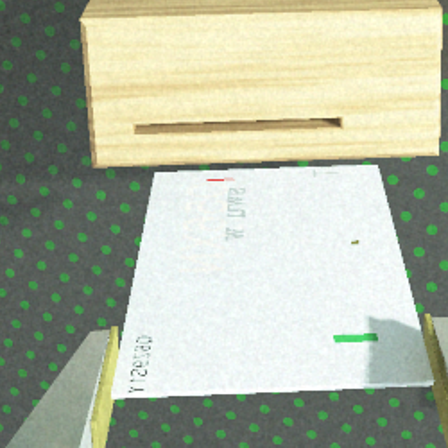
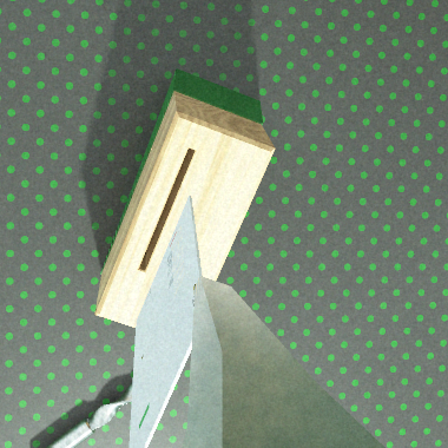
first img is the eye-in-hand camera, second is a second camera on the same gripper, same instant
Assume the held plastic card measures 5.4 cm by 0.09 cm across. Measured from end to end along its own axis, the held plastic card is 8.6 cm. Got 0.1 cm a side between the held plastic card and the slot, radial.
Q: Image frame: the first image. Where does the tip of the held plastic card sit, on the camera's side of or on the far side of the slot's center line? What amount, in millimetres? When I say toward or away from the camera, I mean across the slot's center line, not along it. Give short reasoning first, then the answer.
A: The first image: leading end at (266, 169), slot at (237, 126)
The second image: leading end at (163, 259), slot at (166, 211)
Let g be the gap along the axis, d the offset away from the first image's camera, and s the offset to the right in the first image
s ≈ 7.5 mm
In the first image it looks 10.1 mm out along the axis: 0.39 g + 0.92 d - 0.03 s = 10.1
In the second image it looks 17.7 mm out along the axis: 0.36 g - 0.4 d + 0.85 s = 17.7
Solving: g = 29.9 mm, d = -1.4 mm
Answer: camera's side, 1.4 mm
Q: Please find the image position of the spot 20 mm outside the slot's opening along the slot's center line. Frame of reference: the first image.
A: (236, 157)
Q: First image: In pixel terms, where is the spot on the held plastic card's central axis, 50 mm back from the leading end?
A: (269, 277)
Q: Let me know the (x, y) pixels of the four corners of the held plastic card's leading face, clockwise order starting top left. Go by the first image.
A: (160, 171), (371, 164), (371, 167), (160, 175)
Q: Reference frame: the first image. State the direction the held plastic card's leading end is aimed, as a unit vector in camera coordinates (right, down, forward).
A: [-0.04, -0.29, 0.96]
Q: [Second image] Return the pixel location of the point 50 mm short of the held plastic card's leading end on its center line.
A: (164, 329)
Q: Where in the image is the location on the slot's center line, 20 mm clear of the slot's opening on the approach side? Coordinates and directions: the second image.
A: (167, 230)
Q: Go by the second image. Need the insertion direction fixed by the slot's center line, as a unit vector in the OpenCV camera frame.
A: [-0.04, -0.29, 0.96]
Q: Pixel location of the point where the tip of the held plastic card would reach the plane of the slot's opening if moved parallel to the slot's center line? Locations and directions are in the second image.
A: (162, 228)
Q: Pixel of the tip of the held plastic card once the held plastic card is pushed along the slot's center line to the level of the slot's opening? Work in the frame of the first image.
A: (265, 121)
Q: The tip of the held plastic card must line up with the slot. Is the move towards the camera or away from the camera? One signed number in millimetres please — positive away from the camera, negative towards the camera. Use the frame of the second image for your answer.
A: -7.5
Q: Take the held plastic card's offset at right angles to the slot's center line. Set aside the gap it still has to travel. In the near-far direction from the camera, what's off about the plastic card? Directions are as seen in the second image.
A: It's too far from the camera.
